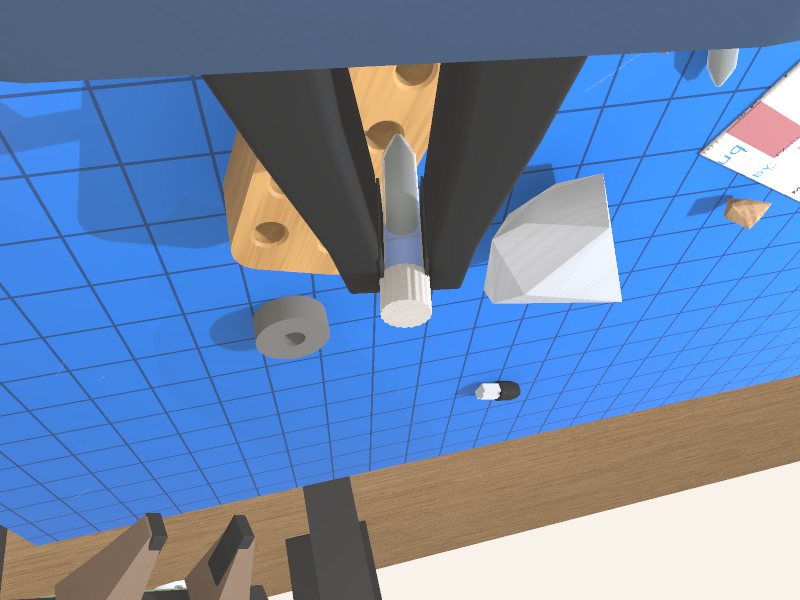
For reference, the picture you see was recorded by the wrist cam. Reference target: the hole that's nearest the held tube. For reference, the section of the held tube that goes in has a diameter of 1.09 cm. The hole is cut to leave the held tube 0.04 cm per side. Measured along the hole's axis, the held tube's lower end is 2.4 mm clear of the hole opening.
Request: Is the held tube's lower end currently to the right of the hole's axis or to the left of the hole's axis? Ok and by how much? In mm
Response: 4 mm right
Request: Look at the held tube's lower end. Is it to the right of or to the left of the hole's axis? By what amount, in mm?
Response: 4 mm right
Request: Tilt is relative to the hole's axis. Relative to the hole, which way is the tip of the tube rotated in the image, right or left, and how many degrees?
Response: Right, 11.6 degrees
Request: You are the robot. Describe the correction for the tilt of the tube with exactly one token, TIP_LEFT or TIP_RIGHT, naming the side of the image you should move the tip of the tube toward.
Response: TIP_LEFT
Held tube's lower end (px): (397, 136)
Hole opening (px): (383, 137)
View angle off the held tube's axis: 40.5 degrees
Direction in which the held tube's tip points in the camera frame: [-0.04, -0.82, 0.57]
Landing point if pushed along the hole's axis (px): (396, 132)
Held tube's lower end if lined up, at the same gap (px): (385, 142)
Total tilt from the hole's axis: 12.0 degrees
